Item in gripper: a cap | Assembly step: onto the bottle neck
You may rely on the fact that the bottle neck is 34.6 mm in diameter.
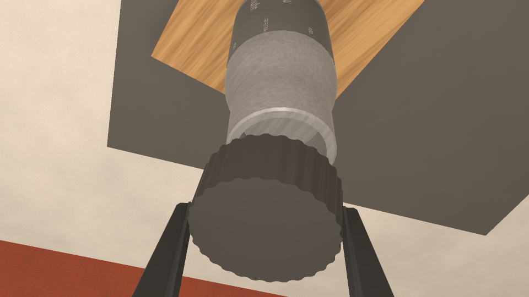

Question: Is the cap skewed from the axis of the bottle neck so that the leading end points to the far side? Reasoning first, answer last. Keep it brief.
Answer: If it were straight, the cap would be seen about 47° from end-on
It's seen about 44° from end-on
Its rear end leans 47 - 44 = 3° to the near side, so its leading end points to the far side
Answer: yes
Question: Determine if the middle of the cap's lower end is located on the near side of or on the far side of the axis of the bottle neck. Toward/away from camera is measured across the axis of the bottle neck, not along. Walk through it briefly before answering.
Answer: Leading end at (271, 189), bottle neck at (281, 153)
Gap along the axis ≈ 11.9 mm
Pushed straight on, it lands at (272, 162)
Its miss has a component of 8.8 px to the far side
Scale that way ≈ 2.35 px/mm
Offset = 8.8 / 2.35 = 3.7 mm
Answer: far side
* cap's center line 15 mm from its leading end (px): (264, 228)
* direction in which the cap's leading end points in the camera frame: [0.14, -0.62, 0.77]
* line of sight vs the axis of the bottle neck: 42°
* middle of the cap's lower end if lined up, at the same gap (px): (281, 181)
